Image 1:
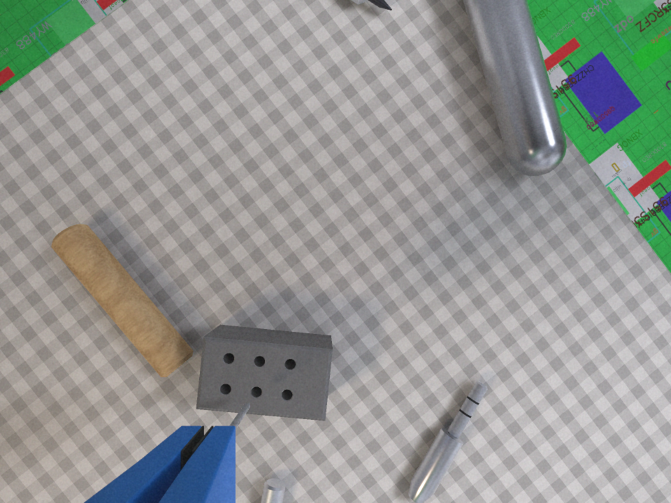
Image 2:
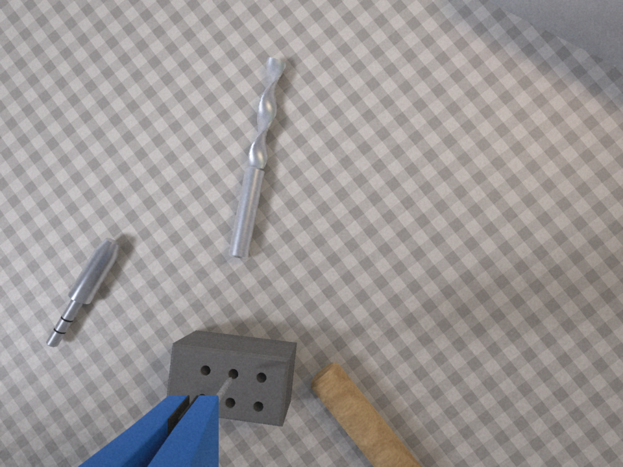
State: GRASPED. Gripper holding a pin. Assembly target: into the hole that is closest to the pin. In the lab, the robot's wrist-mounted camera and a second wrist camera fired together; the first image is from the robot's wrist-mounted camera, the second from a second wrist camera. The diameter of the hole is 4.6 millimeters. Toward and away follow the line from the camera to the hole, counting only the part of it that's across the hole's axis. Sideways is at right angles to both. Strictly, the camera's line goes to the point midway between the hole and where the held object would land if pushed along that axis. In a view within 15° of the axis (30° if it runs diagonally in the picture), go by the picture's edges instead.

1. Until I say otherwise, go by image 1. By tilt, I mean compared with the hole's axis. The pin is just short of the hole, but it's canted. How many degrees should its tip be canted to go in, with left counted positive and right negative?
+3°
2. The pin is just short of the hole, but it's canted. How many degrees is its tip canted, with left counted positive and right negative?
-3°
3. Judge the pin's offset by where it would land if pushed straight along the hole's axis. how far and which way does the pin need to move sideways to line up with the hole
0.8 mm right
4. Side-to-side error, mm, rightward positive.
-0.8 mm
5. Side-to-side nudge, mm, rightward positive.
0.8 mm
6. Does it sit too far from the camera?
Yes.
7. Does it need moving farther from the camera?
No.
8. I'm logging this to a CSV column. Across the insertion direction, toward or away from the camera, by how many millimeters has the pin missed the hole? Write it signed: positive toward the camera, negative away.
-1.9
